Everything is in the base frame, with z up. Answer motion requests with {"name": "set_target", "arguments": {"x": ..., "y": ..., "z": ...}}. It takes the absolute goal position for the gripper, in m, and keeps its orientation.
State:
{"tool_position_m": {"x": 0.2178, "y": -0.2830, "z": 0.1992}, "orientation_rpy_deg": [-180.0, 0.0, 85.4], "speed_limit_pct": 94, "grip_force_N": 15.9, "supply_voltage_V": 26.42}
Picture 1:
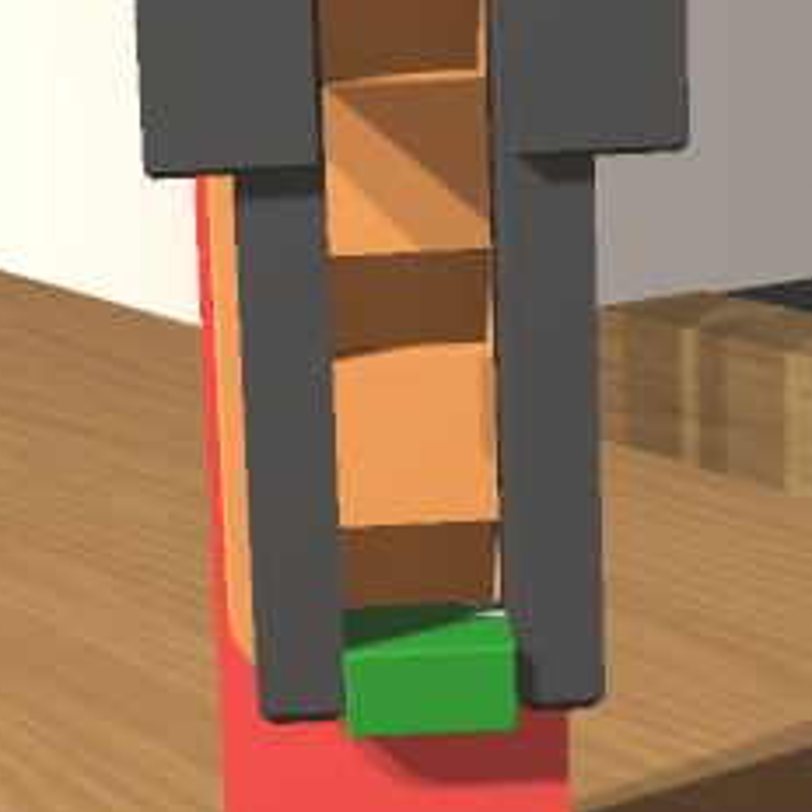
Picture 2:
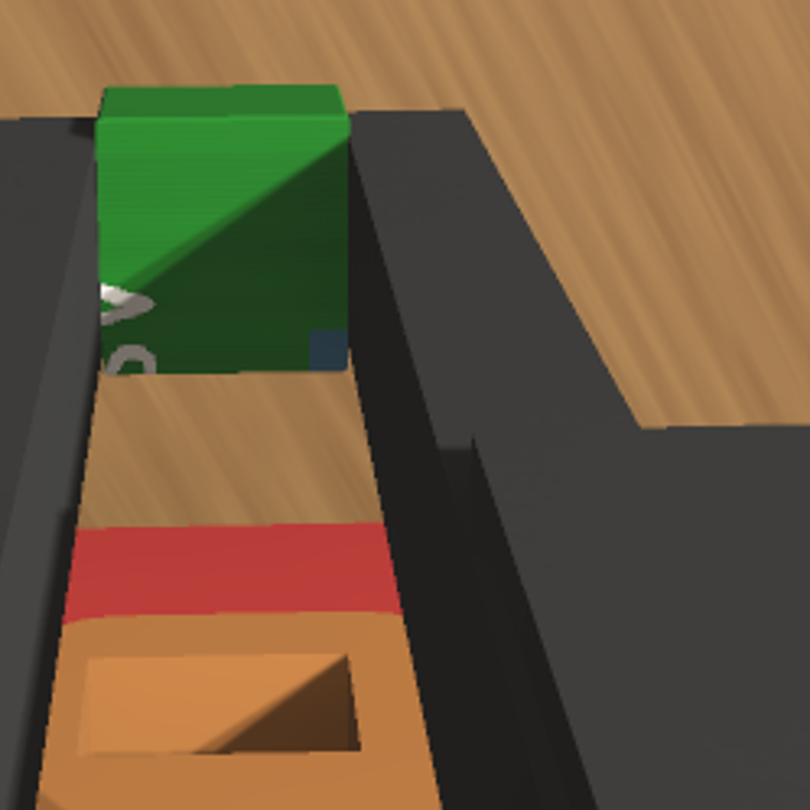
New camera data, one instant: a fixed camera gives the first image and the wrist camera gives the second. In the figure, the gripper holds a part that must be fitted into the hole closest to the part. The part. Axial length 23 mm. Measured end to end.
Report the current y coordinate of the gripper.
-0.2830 m
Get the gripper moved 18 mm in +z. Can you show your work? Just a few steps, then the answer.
Now at {"x": 0.2178, "y": -0.2830, "z": 0.1992}
Move by {"x": 0.0000, "y": 0.0000, "z": 0.0180}
x: 0.2178 + 0.0000 = 0.2178
y: -0.2830 + 0.0000 = -0.2830
z: 0.1992 + 0.0180 = 0.2172
So: {"name": "set_target", "arguments": {"x": 0.2178, "y": -0.2830, "z": 0.2172}}
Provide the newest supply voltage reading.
26.42 V
